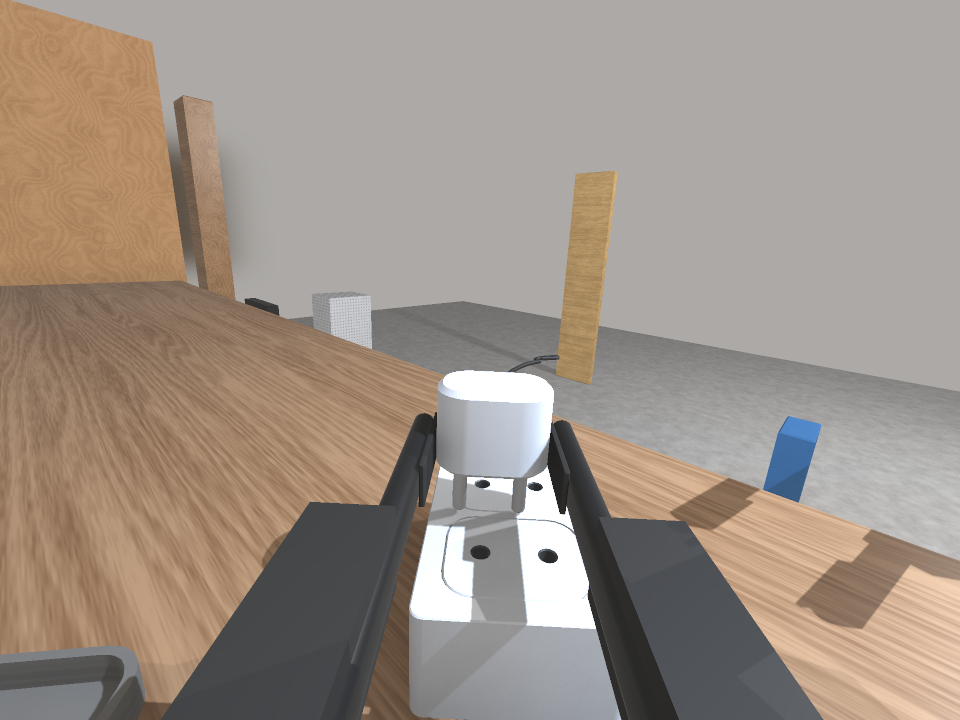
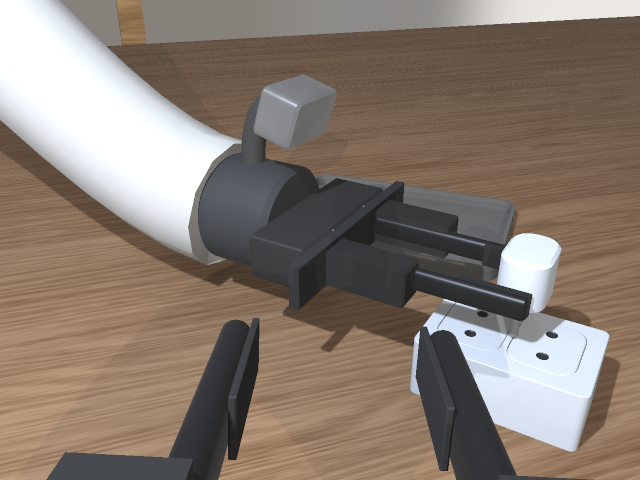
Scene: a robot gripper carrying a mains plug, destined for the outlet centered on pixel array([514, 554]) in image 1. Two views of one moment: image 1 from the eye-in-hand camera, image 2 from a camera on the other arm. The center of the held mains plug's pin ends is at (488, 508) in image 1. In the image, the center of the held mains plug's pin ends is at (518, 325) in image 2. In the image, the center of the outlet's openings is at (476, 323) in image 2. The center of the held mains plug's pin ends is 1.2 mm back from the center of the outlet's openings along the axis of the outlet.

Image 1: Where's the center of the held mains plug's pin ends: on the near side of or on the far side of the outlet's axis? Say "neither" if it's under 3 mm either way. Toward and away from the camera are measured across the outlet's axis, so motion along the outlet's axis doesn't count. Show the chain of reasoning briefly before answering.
Image 1: tip at (488, 508), outlet at (514, 554)
Image 2: tip at (518, 325), outlet at (476, 323)
Let g be the gap along the axis, d the offset away from image 1's camera, and s the offset to the right in image 1
s ≈ -8.6 mm
In image 1 it looks 12.4 mm out along the axis: 0.76 g + 0.65 d + 0.03 s = 12.4
In image 2 it looks 19.8 mm across the axis (right is positive): 0.95 d - 0.31 s = 19.8
Solving: g = 1.2 mm, d = 18.0 mm
Final answer: Far side
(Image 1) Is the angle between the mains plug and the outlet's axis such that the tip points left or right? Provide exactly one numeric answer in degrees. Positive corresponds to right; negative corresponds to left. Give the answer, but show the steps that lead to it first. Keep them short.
Tip at (488, 508)
30 mm back along its center line: (493, 422)
If it were straight, that would be at (493, 422)
The difference has a component of 0.0 px right
At about 3.3 px/mm, that's 0.0 / 3.3 = 0.0 mm
Its rear end leans asin(0.0 / 30) = 0° that way
Final answer: 0
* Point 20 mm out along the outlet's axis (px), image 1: (519, 491)
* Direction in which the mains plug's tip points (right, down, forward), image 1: [-0.05, 0.96, 0.28]
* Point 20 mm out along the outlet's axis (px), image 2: (481, 289)
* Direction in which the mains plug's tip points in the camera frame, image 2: [0.00, 0.88, 0.47]
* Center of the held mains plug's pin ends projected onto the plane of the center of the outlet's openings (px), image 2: (518, 327)
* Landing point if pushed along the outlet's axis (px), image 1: (488, 511)
